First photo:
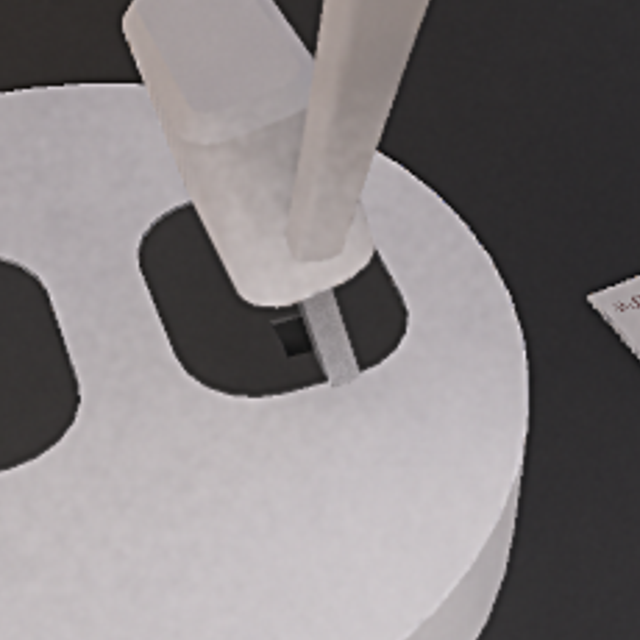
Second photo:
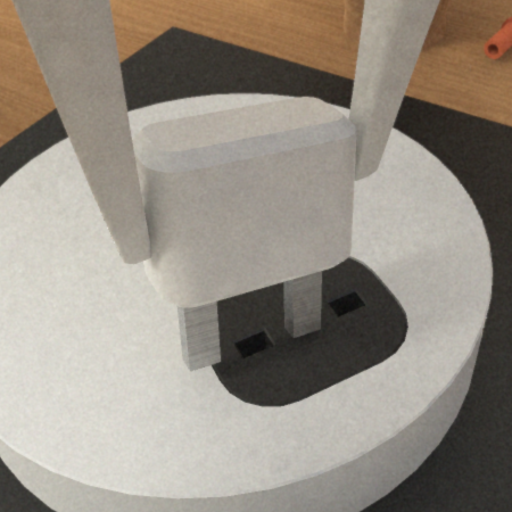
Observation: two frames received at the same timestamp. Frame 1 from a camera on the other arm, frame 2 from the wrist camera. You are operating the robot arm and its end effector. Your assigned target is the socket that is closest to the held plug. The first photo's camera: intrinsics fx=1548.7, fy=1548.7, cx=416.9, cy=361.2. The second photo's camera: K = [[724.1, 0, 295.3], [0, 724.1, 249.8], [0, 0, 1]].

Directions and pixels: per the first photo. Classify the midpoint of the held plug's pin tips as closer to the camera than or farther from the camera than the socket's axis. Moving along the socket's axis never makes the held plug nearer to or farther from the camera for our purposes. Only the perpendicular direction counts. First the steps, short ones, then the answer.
The first photo: bottom at [313, 323], socket at [270, 282]
The second photo: bottom at [253, 345], socket at [301, 322]
Let g be the gap along the axis, d the offset away from the first photo's camera, and s the offset to the right in the first photo
s ≈ 5.8 mm
In the first photo it looks -5.9 mm out along the axis: 0.72 g + 0.7 d - 0.01 s = -5.9
In the second photo it looks -9.7 mm across the axis (right is positive): 0.99 d + 0.15 s = -9.7
Solving: g = 2.3 mm, d = -10.7 mm
=> closer
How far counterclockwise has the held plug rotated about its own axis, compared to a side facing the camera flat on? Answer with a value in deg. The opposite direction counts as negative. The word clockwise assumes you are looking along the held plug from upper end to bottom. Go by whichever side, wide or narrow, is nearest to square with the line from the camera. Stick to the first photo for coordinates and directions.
6
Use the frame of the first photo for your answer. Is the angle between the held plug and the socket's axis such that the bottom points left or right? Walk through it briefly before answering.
Bottom at [313, 323]
30 mm back along its center line: [253, 149]
If it were straight, that would be at [309, 154]
The difference has a component of 56.4 px left
At about 8.09 px/mm, that's 56.4 / 8.09 = 7.0 mm
Its upper end leans asin(7.0 / 30) = 13° that way, so its bottom points right
=> right
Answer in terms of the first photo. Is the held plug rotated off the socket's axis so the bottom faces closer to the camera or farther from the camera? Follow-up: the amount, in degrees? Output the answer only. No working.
closer, 4°
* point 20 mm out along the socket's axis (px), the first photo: [265, 175]
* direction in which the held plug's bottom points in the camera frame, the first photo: [0.21, 0.70, 0.68]
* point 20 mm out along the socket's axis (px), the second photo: [298, 255]
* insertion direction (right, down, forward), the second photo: [0.03, 0.70, 0.71]
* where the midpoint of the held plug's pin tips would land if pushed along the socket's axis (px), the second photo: [254, 353]
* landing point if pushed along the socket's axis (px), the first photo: [314, 335]
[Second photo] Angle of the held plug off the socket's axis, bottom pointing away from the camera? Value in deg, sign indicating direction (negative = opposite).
-14
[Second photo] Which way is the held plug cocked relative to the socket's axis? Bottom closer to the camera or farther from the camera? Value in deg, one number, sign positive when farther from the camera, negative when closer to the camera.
-14
